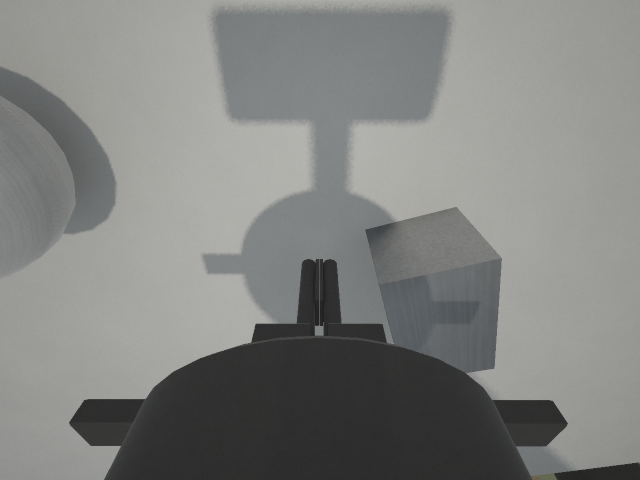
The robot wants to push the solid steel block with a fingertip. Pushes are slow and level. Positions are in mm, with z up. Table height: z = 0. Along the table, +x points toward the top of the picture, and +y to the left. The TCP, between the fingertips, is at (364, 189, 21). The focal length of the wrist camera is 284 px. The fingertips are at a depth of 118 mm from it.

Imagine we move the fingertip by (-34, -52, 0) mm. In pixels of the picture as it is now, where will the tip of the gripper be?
(426, 326)

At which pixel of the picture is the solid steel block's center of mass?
(429, 298)

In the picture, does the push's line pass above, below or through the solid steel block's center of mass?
Below it

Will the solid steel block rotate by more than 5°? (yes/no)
yes
